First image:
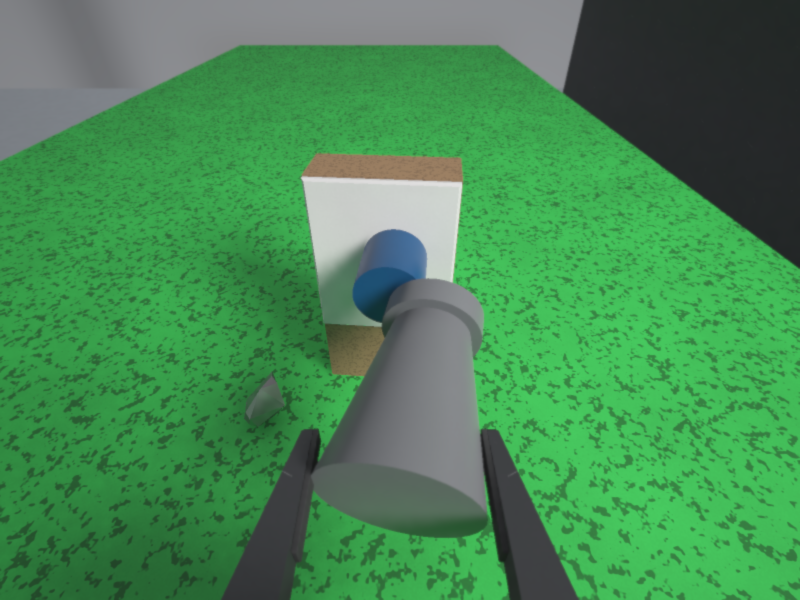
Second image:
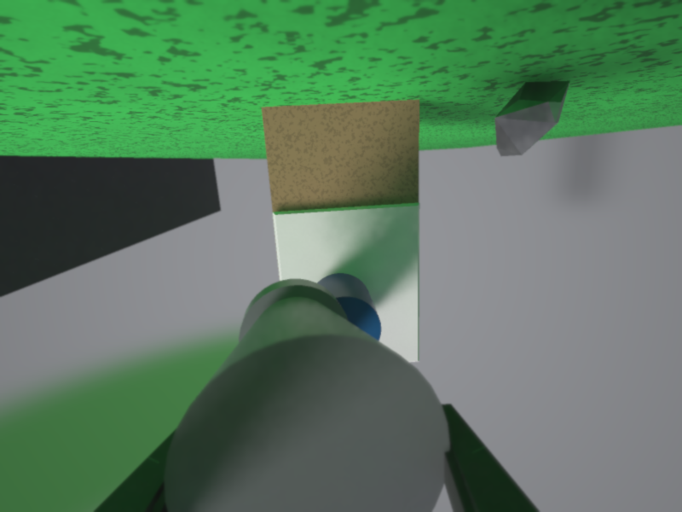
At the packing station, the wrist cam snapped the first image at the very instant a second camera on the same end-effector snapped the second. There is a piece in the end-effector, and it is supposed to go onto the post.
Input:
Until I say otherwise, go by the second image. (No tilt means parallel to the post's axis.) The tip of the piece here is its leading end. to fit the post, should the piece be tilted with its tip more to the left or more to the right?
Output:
right
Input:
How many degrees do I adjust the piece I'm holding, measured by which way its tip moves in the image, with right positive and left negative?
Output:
6.7°
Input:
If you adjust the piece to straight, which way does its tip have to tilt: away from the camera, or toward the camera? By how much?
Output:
Toward the camera, 6.7 degrees
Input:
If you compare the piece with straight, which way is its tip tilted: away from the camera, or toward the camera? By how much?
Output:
Away from the camera, 6.7 degrees
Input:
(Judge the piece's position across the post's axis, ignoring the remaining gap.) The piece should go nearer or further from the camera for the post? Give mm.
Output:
Further, 3.3 mm.
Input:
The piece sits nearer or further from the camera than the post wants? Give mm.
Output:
Nearer, 3.3 mm.
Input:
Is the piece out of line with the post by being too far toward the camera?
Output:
Yes
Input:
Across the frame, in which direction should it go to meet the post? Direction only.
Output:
right
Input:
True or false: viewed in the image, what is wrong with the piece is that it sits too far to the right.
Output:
False
